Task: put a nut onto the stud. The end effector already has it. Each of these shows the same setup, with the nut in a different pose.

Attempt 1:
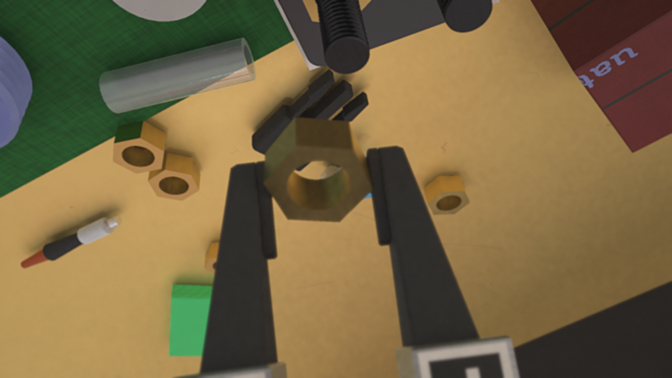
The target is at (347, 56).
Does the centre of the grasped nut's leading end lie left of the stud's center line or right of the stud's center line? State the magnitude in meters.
Left, 0.0105 m
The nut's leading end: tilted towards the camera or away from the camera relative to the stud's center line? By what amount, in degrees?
Away, 11°
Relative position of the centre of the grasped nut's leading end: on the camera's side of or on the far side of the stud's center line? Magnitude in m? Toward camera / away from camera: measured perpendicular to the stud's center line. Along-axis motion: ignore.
Far side, 0.0001 m
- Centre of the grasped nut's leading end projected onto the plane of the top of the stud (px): (306, 63)

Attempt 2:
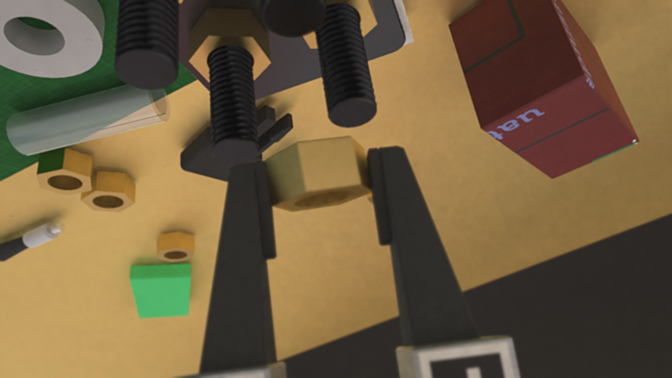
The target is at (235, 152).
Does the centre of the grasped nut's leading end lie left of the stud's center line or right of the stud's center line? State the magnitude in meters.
Right, 0.0183 m
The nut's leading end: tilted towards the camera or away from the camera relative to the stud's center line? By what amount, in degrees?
Towards, 15°
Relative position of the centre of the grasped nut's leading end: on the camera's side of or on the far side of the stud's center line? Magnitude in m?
Camera's side, 0.0159 m
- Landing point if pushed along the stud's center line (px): (309, 108)

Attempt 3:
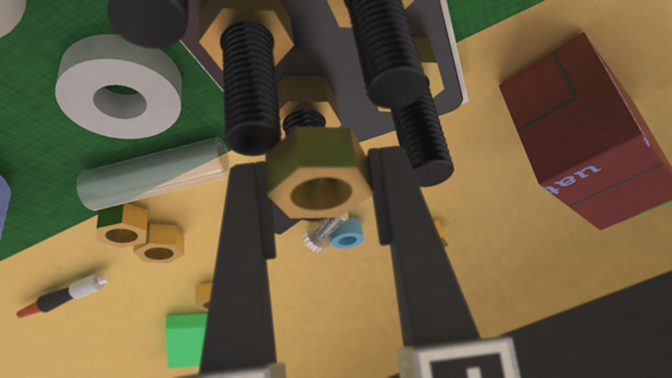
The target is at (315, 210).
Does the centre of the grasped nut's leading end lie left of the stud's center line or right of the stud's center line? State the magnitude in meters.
Right, 0.0020 m
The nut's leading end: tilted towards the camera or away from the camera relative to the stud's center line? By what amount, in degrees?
0°
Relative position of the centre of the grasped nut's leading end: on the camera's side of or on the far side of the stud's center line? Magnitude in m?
Camera's side, 0.0267 m
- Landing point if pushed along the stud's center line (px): (315, 148)

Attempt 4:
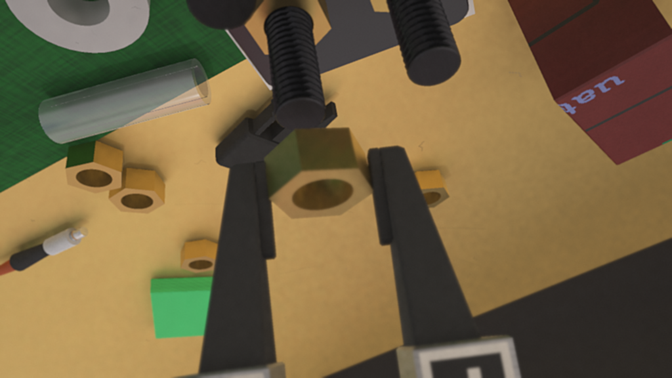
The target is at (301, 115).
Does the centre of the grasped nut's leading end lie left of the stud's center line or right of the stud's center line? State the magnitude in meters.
Right, 0.0020 m
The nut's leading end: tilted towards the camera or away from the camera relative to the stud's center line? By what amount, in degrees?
Towards, 1°
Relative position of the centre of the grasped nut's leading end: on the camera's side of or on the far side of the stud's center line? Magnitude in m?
0.0000 m
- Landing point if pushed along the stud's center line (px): (309, 114)

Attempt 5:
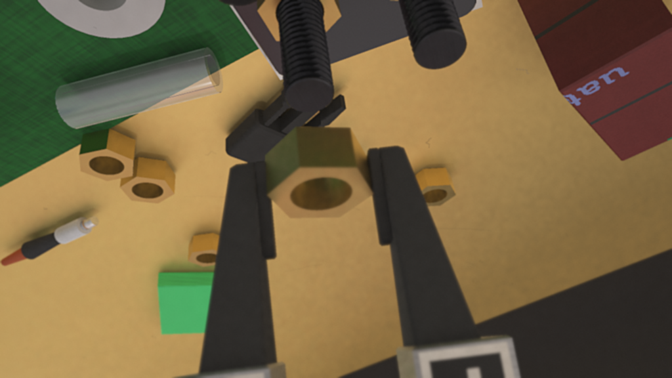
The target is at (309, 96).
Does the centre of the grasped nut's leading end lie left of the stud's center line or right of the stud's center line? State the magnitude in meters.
0.0000 m
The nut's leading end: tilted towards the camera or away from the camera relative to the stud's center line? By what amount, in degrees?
0°
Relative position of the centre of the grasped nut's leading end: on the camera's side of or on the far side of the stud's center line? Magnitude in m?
0.0000 m
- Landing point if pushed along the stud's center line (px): (309, 96)

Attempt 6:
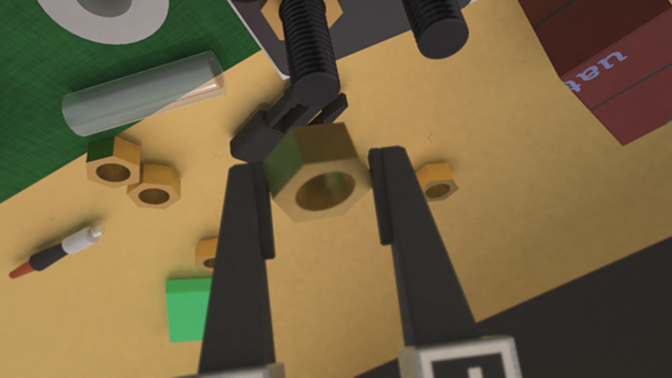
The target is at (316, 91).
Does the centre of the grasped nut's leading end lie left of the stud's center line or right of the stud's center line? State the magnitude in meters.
Left, 0.0035 m
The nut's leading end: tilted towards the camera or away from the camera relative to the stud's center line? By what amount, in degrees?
Away, 2°
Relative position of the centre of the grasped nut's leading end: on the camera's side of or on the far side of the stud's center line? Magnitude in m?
Camera's side, 0.0009 m
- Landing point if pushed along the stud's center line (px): (302, 91)

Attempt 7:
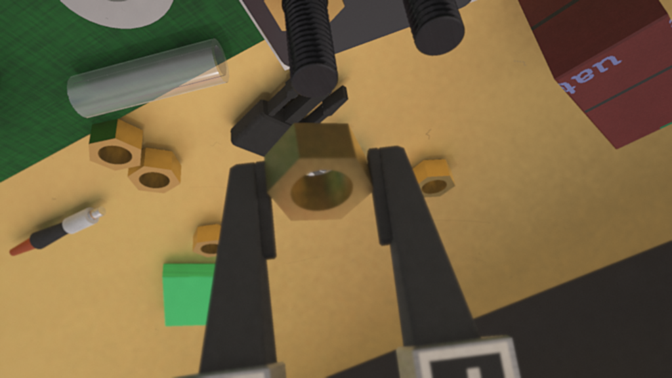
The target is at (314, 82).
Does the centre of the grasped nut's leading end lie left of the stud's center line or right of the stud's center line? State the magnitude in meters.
Left, 0.0019 m
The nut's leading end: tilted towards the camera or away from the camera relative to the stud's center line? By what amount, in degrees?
Away, 8°
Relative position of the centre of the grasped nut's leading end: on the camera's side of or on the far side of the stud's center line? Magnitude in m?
Camera's side, 0.0022 m
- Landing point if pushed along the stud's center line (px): (306, 76)

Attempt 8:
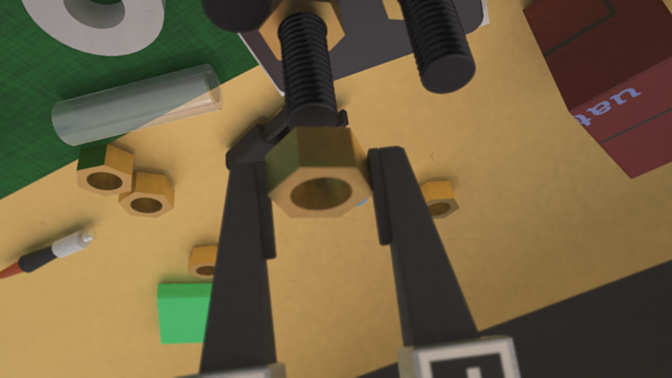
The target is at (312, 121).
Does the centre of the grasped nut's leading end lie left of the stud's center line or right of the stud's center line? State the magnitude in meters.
0.0000 m
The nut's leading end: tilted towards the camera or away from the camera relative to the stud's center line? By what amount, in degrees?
0°
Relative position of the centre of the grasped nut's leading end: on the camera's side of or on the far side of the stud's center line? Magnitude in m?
0.0000 m
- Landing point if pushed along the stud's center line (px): (312, 121)
